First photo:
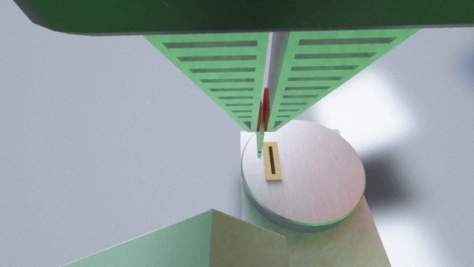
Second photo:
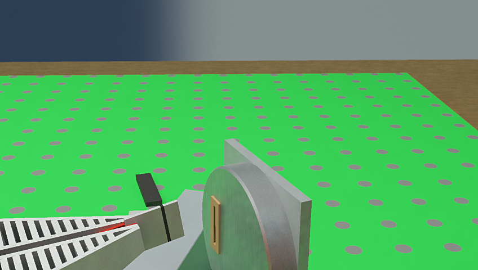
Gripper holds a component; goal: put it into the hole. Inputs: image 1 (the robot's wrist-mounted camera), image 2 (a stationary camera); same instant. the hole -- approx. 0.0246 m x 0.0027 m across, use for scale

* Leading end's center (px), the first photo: x=258, y=142
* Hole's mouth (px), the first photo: x=271, y=159
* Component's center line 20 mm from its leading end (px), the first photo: x=260, y=127
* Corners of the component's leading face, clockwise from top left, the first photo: x=255, y=128, x=258, y=128, x=260, y=158, x=257, y=158
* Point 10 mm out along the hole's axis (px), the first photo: x=273, y=151
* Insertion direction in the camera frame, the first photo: [0.03, 0.64, 0.77]
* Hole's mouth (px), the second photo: x=214, y=225
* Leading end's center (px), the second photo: x=180, y=217
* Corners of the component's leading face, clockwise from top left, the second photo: x=176, y=199, x=177, y=201, x=184, y=235, x=183, y=234
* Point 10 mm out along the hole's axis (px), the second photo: x=198, y=228
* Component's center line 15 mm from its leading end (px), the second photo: x=156, y=226
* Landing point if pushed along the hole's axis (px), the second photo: x=207, y=212
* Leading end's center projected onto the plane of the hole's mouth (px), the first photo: x=257, y=156
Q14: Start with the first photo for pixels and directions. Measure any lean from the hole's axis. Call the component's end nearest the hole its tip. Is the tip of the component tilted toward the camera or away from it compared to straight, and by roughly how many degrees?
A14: Away from the camera, 9°
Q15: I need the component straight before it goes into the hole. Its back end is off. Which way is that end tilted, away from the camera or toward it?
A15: Toward the camera.
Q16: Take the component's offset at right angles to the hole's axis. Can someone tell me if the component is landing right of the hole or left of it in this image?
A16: It's landing left of it.
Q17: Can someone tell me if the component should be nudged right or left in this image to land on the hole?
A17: It should be nudged right.
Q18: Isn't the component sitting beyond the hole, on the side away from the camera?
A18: Yes
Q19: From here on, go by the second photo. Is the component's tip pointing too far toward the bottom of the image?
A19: No
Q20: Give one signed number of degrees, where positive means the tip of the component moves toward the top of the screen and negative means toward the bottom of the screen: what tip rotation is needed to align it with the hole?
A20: -8
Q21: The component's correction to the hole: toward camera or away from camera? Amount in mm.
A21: Toward camera, 7.5 mm.
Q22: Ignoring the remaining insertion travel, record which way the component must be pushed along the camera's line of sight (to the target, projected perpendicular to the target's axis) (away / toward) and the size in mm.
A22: Toward, 7.5 mm
